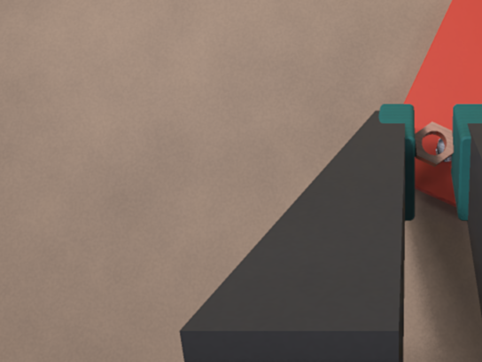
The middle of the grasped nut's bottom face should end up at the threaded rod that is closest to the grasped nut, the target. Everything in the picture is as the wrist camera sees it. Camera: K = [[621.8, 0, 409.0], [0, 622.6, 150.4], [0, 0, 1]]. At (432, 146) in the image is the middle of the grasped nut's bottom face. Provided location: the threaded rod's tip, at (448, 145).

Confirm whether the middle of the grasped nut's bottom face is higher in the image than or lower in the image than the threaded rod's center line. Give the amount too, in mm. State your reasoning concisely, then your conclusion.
Leading end at (432, 146), threaded rod at (448, 145)
Gap along the axis ≈ 4.5 mm
Pushed straight on, it lands at (431, 149)
Its miss has a component of 4.5 px down in the image
Scale that way ≈ 3.62 px/mm
Offset = 4.5 / 3.62 = 1.2 mm
Answer: 1.2 mm lower
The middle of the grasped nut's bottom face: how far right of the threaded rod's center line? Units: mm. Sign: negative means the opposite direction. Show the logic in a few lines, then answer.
Leading end at (432, 146), threaded rod at (448, 145)
Gap along the axis ≈ 4.5 mm
Pushed straight on, it lands at (431, 149)
Its miss has a component of 16.4 px left
Scale that way ≈ 3.69 px/mm
Offset = 16.4 / 3.69 = 4.4 mm
Answer: -4.4
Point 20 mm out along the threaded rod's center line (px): (453, 127)
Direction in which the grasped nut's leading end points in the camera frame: [-0.07, 0.17, 0.98]
